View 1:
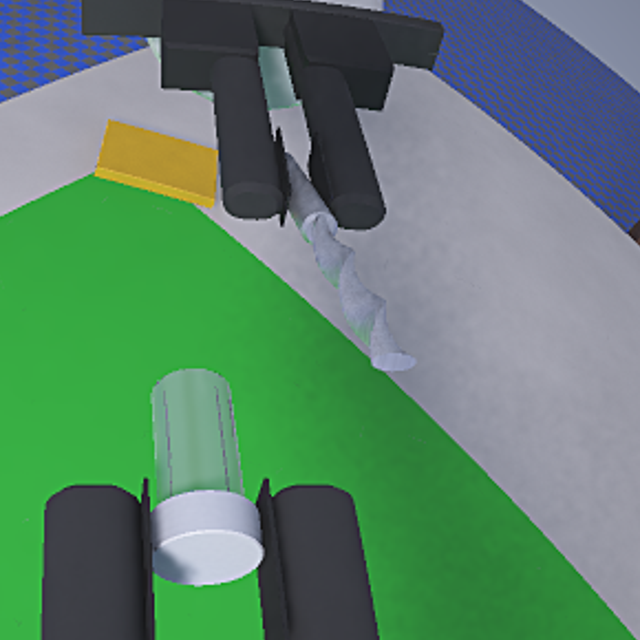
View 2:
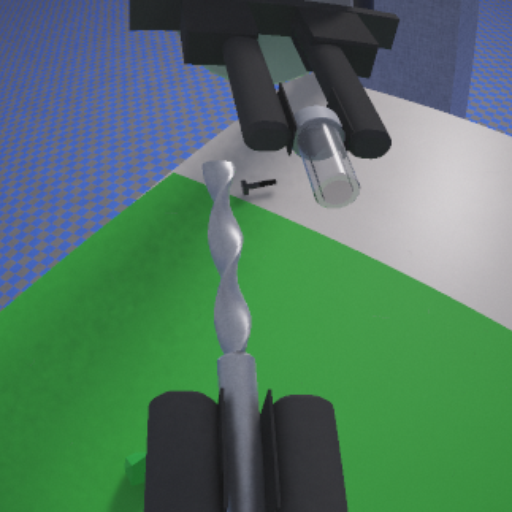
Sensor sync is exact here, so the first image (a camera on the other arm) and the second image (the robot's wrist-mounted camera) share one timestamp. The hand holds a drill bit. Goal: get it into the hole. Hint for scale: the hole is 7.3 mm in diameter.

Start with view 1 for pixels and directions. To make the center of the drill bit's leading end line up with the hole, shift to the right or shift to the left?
Left
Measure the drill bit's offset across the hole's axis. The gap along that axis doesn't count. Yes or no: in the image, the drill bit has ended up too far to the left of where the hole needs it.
No
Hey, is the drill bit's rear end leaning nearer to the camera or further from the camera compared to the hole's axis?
Further
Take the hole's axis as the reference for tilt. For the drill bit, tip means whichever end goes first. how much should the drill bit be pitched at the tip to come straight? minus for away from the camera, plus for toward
-13°
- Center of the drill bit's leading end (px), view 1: (394, 362)
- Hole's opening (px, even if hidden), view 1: (190, 392)
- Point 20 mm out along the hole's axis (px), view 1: (179, 292)
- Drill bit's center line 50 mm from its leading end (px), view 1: (309, 212)
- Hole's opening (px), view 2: (337, 192)
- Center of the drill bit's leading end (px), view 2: (218, 164)
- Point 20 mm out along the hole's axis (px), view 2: (359, 257)
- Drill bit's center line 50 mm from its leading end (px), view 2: (238, 401)
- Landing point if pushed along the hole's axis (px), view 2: (218, 163)
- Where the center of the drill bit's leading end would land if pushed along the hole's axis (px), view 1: (395, 365)
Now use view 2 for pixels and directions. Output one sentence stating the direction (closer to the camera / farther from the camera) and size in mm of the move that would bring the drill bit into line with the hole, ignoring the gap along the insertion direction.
Move it 16.3 mm farther from the camera.
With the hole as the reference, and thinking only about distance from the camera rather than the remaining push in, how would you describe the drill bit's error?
Closer to the camera than the target
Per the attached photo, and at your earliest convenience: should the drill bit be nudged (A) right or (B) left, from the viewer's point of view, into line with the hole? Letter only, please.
A
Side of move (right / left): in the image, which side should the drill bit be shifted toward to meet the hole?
Right
